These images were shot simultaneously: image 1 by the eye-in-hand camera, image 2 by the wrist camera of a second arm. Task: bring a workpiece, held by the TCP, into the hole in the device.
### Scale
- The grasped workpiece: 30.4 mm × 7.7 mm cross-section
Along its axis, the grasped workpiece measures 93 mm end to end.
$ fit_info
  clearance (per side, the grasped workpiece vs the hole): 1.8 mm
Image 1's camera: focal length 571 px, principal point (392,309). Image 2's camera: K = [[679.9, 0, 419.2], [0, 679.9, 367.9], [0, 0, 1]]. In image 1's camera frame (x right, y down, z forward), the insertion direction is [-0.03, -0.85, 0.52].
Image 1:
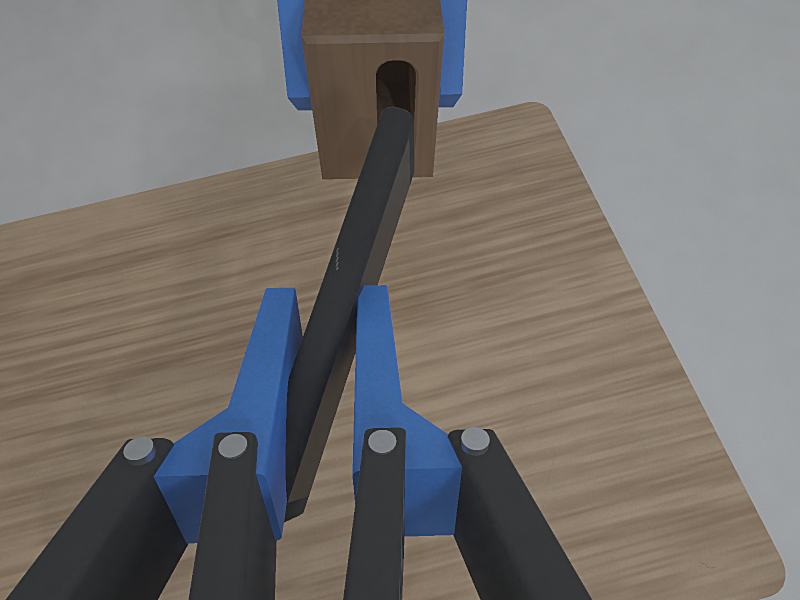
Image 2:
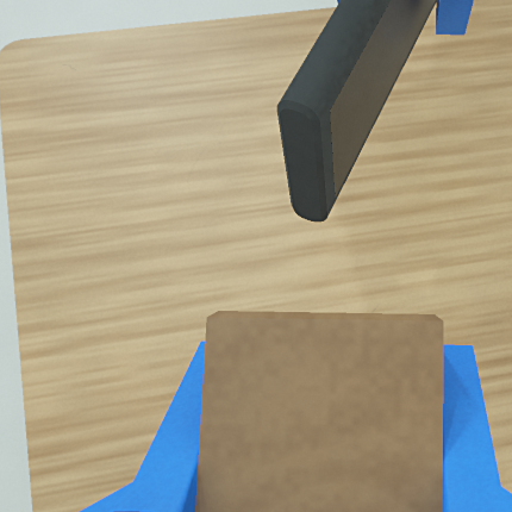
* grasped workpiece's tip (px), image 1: (400,141)
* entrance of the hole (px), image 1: (395,113)
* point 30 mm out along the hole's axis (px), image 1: (399,187)
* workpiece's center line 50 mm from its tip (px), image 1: (338,327)
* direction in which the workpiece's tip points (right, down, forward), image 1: [0.29, -0.93, 0.23]
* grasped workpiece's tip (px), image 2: (302,171)
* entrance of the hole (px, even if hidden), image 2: (308,338)
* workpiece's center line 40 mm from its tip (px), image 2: (379,30)
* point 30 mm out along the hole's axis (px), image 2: (314,192)
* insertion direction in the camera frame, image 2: [-0.01, 0.99, -0.15]
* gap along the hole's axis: 0.0280 m
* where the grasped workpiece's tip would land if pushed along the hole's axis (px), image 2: (296,323)
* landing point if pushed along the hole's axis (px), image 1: (396,71)
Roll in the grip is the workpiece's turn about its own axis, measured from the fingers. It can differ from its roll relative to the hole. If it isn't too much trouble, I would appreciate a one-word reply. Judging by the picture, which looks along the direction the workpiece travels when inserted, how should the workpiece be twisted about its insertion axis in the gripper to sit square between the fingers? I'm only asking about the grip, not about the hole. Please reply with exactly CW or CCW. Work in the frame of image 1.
CW
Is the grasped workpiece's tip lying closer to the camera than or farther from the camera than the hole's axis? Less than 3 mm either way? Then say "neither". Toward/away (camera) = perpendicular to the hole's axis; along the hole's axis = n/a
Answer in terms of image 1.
closer
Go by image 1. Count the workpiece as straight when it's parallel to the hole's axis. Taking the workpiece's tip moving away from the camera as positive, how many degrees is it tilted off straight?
-17°
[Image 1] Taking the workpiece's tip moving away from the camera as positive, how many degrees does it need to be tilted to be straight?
17°
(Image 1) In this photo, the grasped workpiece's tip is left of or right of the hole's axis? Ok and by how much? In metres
right, 0.0009 m
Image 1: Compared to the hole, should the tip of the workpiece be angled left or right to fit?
Left.
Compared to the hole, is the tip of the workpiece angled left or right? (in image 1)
Right.
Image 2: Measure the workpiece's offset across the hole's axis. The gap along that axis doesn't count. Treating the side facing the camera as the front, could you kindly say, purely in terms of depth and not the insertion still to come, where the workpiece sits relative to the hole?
In front of it
